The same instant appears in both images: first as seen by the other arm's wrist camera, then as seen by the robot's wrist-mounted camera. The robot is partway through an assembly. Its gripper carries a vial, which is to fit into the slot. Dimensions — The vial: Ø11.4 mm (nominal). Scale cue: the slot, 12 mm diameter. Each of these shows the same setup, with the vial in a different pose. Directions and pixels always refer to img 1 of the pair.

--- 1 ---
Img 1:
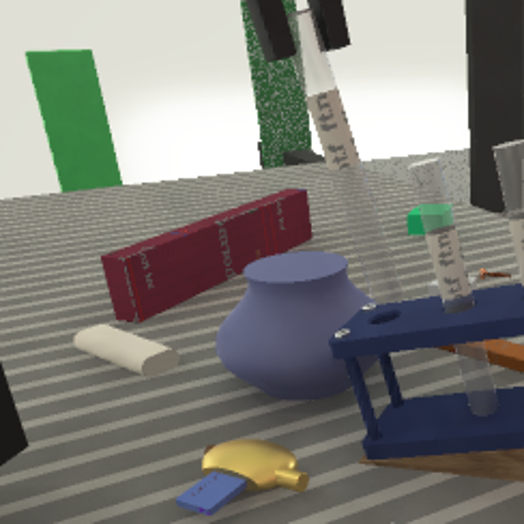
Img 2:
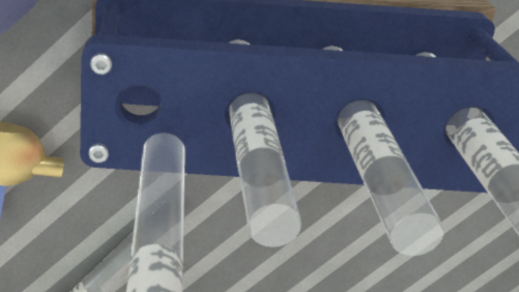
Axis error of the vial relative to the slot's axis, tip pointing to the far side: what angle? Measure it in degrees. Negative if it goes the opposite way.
1
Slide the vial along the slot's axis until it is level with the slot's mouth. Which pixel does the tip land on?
(395,322)
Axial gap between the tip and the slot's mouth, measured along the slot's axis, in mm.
10.1 mm

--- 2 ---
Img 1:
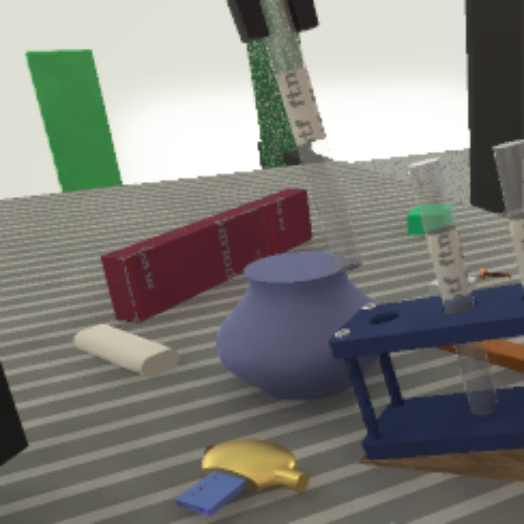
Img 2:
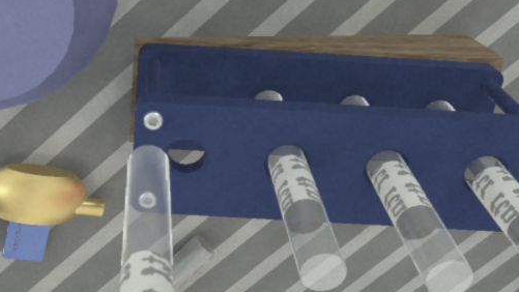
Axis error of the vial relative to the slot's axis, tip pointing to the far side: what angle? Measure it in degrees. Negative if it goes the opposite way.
0
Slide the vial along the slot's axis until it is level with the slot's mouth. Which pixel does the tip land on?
(364,313)
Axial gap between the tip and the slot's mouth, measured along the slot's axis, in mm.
19.4 mm
